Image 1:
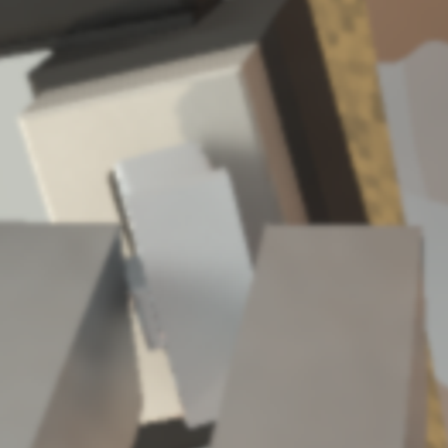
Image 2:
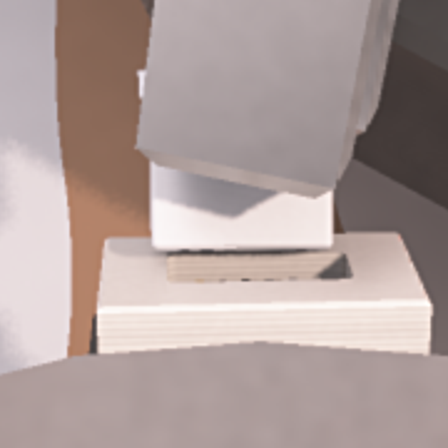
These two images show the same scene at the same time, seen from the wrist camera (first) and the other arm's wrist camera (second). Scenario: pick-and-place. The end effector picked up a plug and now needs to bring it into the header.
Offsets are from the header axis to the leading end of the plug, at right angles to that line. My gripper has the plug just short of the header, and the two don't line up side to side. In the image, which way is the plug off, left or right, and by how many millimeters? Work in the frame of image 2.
Left, 1.4 mm
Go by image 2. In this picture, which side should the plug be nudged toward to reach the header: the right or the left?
It should be nudged toward the right.
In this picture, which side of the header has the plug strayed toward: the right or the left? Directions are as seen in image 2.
It has strayed toward the left.
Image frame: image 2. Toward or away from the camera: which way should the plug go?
Toward the camera
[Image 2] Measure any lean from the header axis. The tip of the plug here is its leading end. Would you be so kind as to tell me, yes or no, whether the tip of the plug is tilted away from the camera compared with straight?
No
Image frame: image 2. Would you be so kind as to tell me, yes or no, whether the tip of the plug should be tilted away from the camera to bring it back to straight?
Yes
